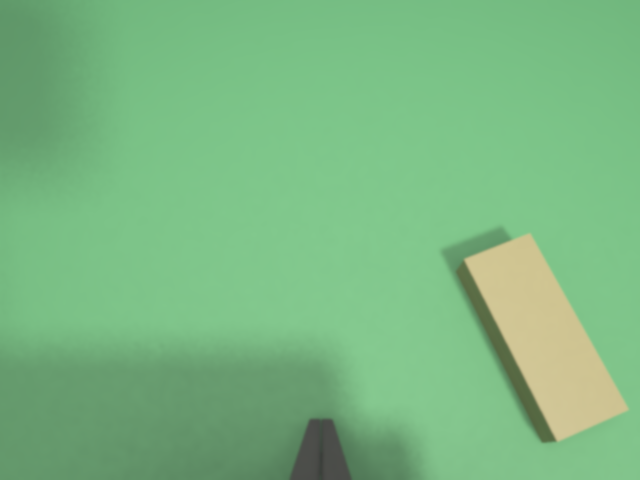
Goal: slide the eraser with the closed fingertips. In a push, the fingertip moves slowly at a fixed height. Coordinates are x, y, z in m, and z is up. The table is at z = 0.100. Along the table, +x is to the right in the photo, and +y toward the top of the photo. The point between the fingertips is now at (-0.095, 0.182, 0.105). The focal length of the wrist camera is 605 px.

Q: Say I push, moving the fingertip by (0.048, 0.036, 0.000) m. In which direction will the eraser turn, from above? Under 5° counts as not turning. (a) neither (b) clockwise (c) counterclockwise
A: b
